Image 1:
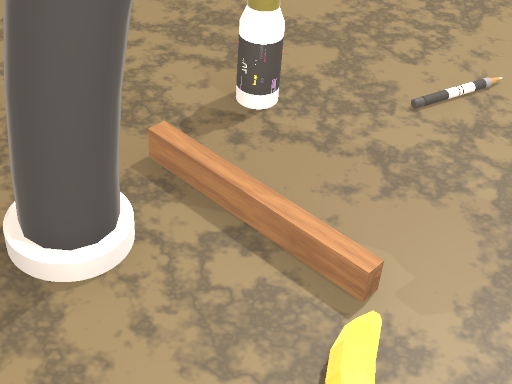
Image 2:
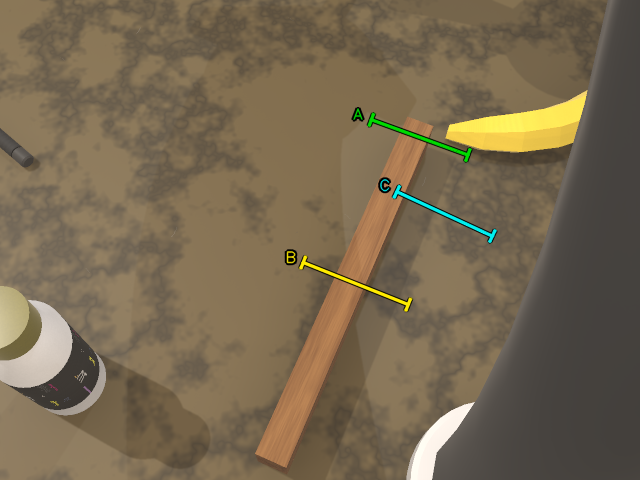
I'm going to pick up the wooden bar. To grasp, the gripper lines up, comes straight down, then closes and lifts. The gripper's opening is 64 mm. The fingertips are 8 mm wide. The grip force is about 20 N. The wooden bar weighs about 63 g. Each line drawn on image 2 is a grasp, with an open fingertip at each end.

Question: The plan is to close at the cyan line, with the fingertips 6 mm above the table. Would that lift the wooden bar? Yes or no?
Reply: No
